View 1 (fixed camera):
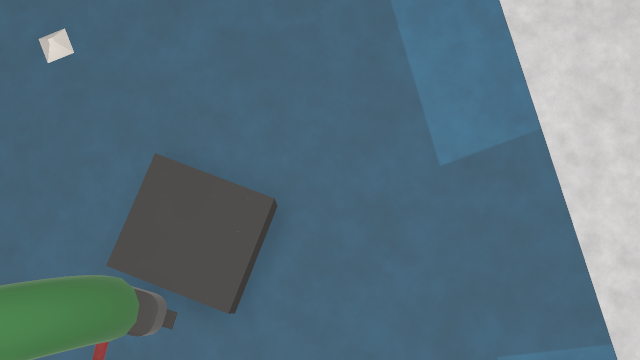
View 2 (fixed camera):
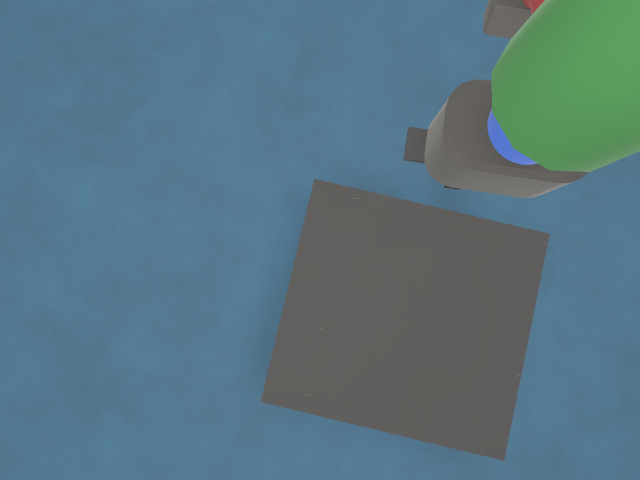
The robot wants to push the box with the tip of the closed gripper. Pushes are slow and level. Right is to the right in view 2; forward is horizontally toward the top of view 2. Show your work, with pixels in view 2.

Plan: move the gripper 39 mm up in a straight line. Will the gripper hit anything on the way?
Path of the gripper's tip: (451, 183) to (464, 173)
Height above the table: 9 mm to 48 mm
Nothing is in the way.
Answer: No
